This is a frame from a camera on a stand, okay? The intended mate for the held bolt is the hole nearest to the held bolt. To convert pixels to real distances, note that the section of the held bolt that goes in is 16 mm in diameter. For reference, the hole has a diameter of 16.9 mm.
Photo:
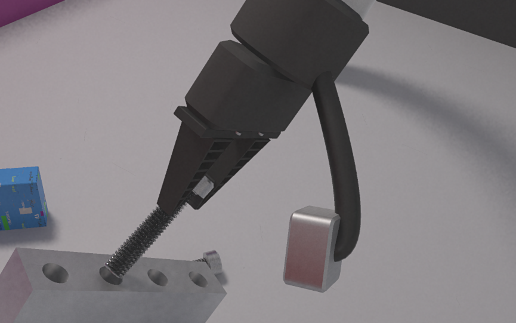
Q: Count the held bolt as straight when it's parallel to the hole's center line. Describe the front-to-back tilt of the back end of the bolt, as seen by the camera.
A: Leaning away from the camera

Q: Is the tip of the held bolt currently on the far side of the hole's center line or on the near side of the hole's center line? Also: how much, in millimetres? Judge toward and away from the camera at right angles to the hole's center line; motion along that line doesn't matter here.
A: far side, 1.2 mm
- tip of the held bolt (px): (113, 270)
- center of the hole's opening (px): (111, 275)
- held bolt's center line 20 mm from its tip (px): (134, 247)
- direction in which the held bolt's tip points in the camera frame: [-0.67, 0.74, -0.08]
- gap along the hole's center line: 2.9 mm
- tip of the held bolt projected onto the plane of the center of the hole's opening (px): (110, 274)
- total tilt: 21.9°
